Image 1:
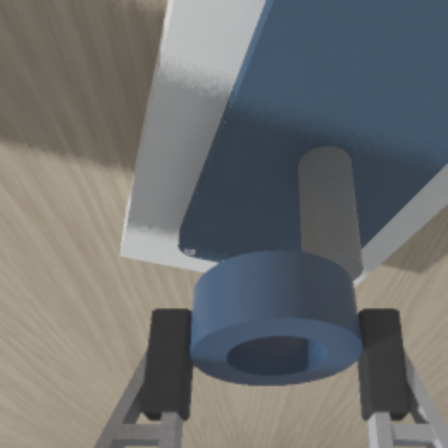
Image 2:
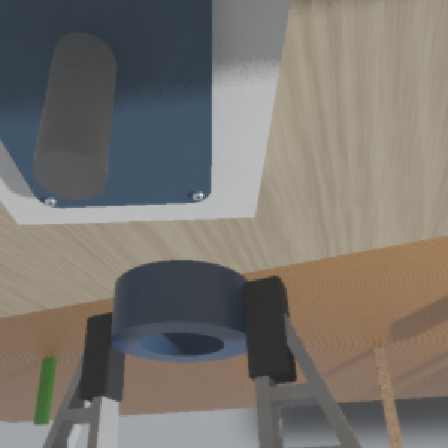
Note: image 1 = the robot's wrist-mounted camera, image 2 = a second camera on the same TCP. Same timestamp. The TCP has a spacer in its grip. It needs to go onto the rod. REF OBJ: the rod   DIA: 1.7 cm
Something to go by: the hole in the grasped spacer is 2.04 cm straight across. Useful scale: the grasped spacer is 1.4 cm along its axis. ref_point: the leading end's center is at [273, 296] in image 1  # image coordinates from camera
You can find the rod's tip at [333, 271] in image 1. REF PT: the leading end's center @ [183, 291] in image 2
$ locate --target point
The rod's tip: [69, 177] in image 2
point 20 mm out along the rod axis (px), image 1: [338, 336]
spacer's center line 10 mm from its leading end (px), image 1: [276, 338]
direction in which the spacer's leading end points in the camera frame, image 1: [-0.05, -0.89, 0.44]
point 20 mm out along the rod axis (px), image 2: [59, 249]
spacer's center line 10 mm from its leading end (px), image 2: [182, 328]
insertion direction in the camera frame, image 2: [0.01, -0.92, 0.38]
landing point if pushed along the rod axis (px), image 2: [183, 218]
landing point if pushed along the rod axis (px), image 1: [272, 213]
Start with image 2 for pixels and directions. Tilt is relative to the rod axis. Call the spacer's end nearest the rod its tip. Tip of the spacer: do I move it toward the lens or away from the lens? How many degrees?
Away from the lens, 2°
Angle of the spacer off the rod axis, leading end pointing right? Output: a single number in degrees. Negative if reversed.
0
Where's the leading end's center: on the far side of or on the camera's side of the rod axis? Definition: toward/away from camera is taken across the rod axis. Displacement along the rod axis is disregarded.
far side
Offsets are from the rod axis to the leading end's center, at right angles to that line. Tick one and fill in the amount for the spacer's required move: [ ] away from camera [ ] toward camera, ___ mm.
Toward camera, 12 mm
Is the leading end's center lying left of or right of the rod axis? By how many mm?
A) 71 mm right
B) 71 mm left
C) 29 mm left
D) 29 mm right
D
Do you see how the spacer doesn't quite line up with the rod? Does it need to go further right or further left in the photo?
It needs to go further left.
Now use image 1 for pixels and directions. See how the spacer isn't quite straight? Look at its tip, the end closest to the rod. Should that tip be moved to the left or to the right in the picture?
Right
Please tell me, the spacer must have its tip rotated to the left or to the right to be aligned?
To the right.
